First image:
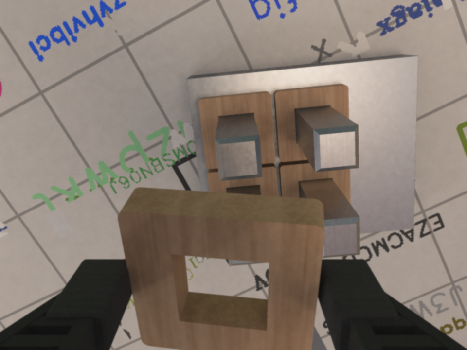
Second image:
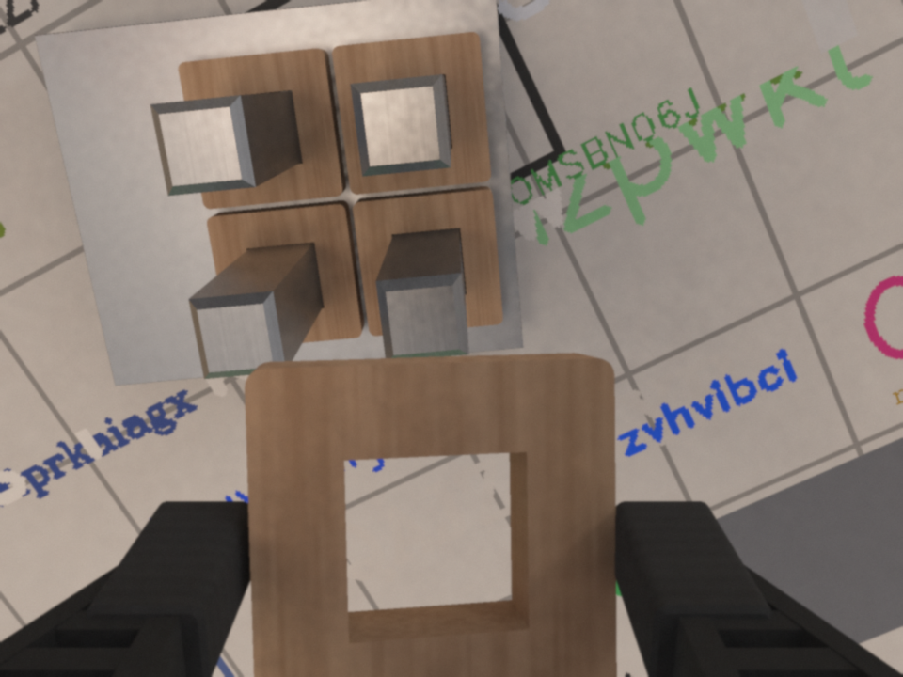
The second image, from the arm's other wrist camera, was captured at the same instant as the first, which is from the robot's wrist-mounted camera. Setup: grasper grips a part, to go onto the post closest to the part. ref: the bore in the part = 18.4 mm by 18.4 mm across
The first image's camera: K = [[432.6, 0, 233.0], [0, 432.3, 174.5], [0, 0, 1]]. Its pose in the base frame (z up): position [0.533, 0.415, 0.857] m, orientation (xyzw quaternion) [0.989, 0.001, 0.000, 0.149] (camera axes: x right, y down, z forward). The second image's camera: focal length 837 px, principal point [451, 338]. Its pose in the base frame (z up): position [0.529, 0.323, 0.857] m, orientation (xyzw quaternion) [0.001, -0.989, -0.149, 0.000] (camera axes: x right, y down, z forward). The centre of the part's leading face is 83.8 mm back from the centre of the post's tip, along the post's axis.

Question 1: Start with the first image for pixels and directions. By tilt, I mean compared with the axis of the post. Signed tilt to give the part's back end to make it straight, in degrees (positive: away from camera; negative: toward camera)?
-14°
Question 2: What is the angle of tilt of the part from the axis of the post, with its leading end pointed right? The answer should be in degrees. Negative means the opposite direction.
9
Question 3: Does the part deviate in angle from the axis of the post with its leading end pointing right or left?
Right
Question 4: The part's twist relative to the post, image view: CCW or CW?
CW
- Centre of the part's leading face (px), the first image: [227, 264]
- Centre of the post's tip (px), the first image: [239, 159]
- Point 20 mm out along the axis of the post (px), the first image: [239, 174]
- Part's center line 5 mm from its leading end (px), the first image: [223, 281]
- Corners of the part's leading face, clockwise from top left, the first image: [132, 185], [324, 198], [309, 332], [153, 315]
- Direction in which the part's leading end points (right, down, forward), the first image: [0.15, -0.51, 0.85]
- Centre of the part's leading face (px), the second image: [428, 524]
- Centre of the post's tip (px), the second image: [422, 320]
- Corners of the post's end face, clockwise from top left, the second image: [385, 291], [452, 285], [458, 349], [393, 355]
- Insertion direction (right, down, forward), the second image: [0.00, -0.29, 0.96]
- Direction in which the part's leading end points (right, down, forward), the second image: [-0.15, -0.05, 0.99]
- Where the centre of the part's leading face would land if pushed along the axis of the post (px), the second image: [439, 318]
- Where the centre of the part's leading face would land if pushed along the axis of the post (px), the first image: [230, 160]
